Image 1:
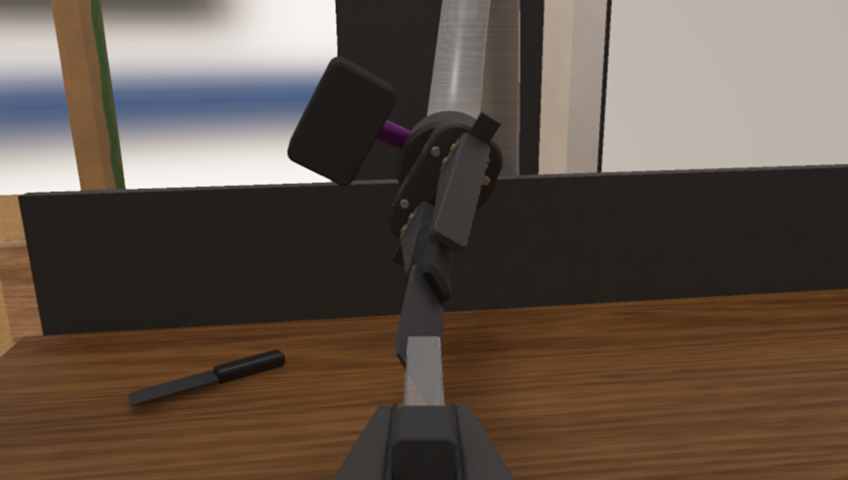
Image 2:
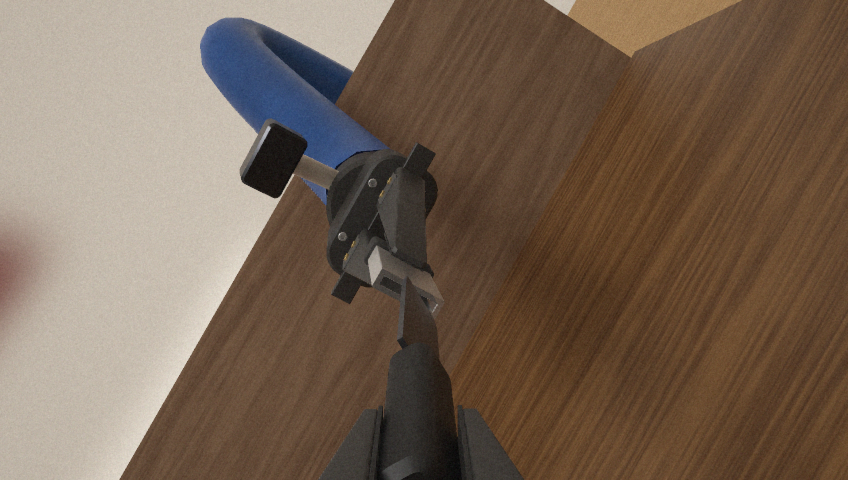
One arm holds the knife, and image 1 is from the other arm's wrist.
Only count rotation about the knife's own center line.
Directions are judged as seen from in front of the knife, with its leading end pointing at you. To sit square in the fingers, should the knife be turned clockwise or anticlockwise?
Anticlockwise
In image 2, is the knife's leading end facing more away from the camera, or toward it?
Away
